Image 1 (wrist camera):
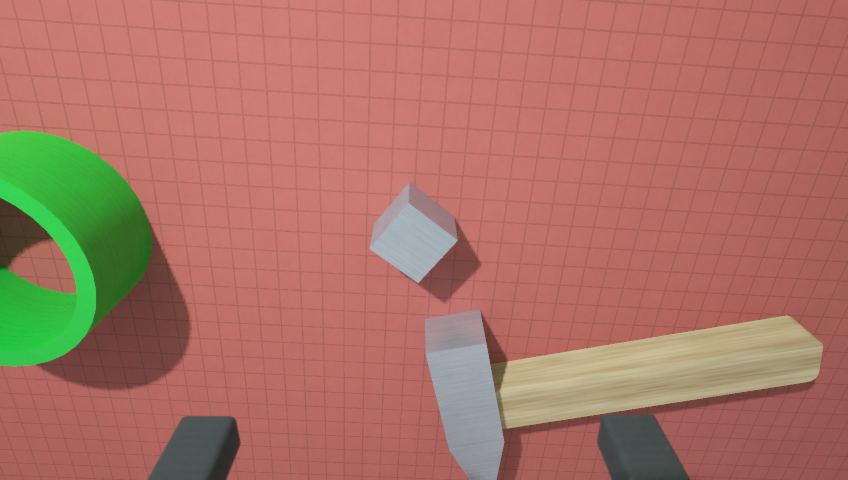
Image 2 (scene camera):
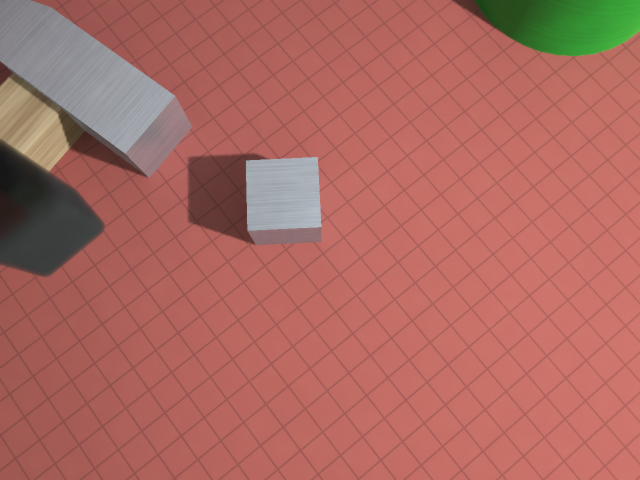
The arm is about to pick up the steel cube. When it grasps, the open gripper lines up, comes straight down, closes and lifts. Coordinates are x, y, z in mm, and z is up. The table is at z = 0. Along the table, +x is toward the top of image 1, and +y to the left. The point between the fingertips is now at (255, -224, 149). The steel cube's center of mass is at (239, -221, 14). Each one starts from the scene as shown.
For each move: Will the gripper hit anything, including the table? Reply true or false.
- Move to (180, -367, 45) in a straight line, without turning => false
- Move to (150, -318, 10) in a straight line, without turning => true
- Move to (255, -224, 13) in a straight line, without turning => false
